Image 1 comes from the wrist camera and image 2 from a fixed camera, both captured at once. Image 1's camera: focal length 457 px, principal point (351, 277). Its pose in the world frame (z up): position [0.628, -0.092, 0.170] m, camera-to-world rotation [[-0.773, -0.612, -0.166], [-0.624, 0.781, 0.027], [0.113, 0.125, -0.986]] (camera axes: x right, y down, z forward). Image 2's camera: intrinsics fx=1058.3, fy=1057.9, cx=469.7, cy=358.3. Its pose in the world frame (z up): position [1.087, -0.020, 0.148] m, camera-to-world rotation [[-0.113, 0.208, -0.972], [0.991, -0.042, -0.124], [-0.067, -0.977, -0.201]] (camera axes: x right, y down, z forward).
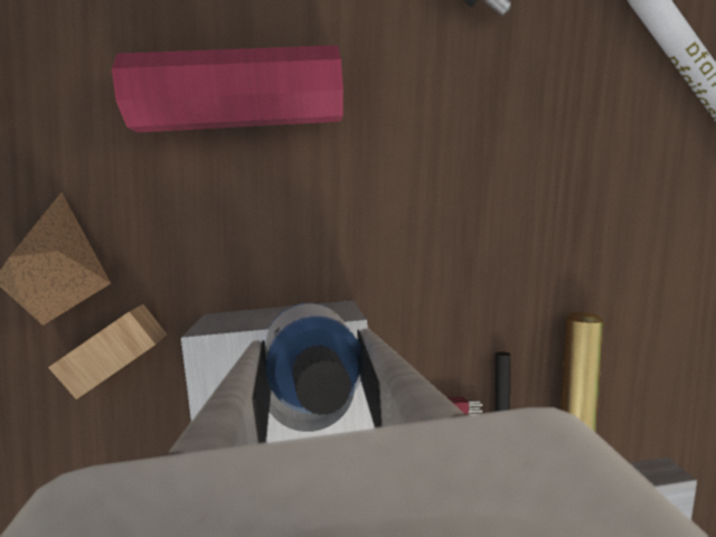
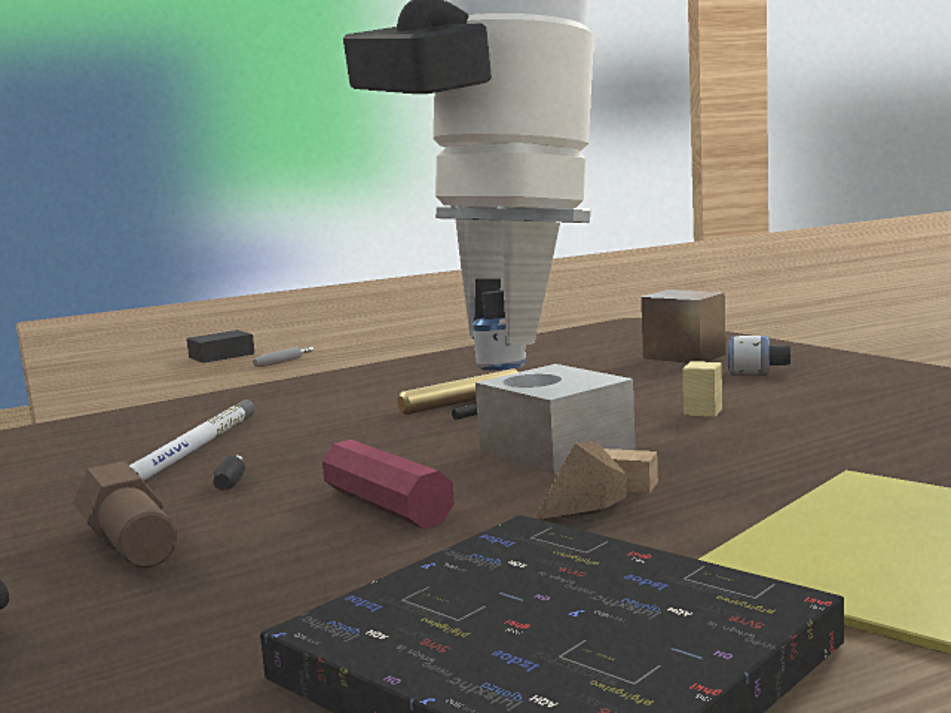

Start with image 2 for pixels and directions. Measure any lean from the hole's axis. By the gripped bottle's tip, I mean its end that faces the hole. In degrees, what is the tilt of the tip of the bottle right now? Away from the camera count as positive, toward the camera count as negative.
-4.1°
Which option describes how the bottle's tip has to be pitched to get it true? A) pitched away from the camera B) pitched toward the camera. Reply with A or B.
A
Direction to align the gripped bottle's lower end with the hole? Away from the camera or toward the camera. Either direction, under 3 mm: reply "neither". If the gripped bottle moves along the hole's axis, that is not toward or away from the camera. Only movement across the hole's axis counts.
away
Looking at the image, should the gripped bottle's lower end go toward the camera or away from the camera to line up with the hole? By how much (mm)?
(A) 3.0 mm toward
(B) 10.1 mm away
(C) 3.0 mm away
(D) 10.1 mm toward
B
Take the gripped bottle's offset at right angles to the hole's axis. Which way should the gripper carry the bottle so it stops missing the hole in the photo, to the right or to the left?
It should carry it to the right.
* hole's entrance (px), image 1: (309, 388)
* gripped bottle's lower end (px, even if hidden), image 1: (307, 342)
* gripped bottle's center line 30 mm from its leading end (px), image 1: (320, 379)
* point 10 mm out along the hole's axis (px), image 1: (309, 400)
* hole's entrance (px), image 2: (532, 380)
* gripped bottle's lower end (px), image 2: (501, 367)
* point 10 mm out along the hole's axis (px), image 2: (530, 360)
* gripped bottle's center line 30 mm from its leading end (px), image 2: (495, 303)
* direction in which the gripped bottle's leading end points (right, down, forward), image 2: [0.11, 0.99, 0.13]
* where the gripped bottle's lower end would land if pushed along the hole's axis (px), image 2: (503, 387)
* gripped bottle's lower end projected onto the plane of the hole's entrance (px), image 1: (306, 333)
